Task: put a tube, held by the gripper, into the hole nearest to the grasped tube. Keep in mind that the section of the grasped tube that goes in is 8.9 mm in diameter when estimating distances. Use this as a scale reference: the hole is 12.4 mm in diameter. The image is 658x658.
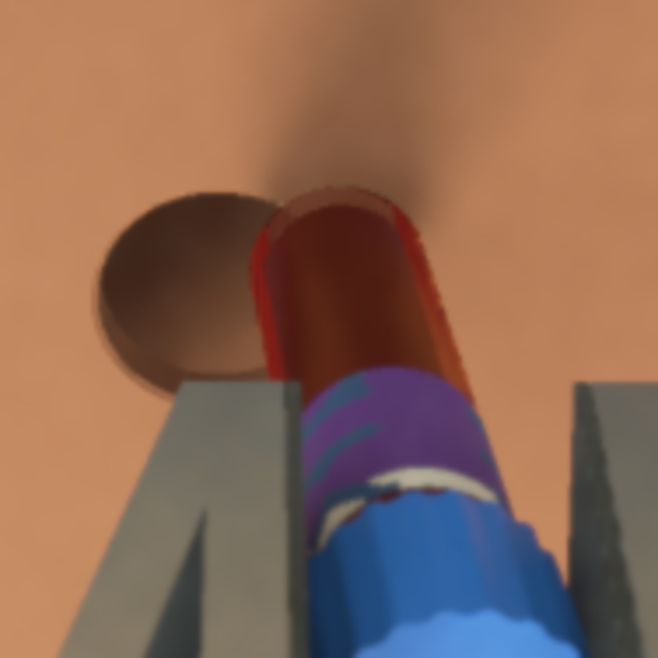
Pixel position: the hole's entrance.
[218, 301]

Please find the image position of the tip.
[336, 262]

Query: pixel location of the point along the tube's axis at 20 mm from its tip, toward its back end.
[381, 434]

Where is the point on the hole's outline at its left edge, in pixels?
[97, 302]

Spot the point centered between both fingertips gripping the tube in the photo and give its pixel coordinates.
[433, 559]

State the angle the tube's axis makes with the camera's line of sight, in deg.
23

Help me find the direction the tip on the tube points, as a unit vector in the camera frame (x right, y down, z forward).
[-0.08, -0.25, 0.97]

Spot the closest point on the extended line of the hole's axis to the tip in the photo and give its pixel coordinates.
[217, 324]

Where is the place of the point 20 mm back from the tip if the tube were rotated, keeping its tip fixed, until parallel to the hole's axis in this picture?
[345, 487]

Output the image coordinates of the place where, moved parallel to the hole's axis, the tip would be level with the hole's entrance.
[335, 239]

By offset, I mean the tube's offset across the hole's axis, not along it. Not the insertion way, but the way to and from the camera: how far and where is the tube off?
3.5 mm too close to the camera

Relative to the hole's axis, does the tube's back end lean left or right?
right

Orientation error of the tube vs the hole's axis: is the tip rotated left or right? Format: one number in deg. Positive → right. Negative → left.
-5

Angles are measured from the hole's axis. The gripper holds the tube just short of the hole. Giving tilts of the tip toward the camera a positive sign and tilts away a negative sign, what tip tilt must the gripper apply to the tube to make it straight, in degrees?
+7°

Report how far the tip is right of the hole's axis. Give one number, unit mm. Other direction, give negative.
+6.0

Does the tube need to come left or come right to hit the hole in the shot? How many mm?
Left, 6.0 mm

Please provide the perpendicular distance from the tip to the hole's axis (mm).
7.0
